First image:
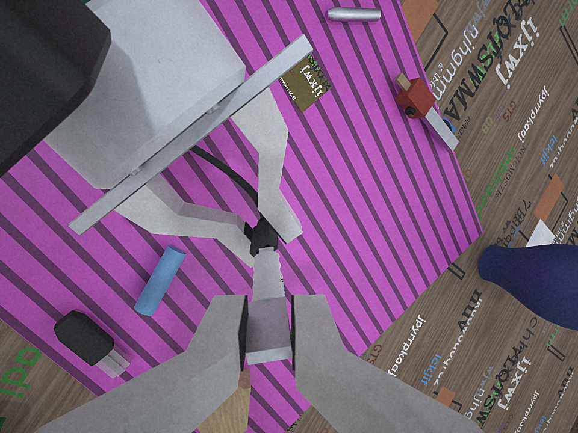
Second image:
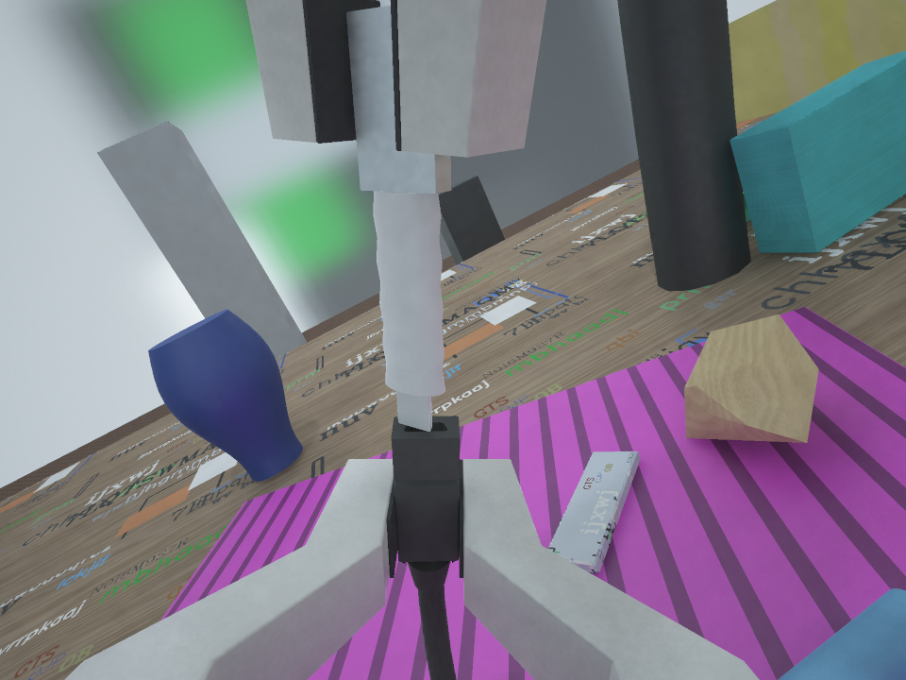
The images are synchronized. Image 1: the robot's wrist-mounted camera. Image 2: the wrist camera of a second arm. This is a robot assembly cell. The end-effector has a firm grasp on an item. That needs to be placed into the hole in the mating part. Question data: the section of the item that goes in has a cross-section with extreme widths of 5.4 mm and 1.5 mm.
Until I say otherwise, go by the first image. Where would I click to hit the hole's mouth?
[263, 250]

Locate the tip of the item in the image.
[266, 249]

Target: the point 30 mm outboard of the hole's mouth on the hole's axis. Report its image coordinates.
[259, 299]

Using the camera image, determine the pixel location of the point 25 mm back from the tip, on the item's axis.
[267, 289]

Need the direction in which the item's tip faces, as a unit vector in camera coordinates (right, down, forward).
[-0.08, -0.39, 0.92]

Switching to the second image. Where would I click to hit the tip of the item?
[416, 425]

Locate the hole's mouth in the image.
[425, 426]

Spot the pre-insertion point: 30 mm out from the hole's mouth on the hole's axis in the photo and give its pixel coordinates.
[420, 210]

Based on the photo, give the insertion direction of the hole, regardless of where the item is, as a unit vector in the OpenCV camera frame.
[0.00, 0.91, 0.42]

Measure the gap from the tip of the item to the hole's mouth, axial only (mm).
0.3

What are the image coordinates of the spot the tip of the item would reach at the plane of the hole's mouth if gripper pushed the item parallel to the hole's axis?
[416, 426]

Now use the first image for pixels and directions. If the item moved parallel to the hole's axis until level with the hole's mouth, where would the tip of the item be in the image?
[266, 248]

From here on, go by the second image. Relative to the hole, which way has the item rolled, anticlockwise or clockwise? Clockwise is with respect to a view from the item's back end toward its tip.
clockwise

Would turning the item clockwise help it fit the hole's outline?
No.

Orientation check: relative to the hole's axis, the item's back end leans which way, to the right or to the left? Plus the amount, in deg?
1° left

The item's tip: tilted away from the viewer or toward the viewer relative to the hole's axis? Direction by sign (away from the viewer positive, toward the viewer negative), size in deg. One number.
-3
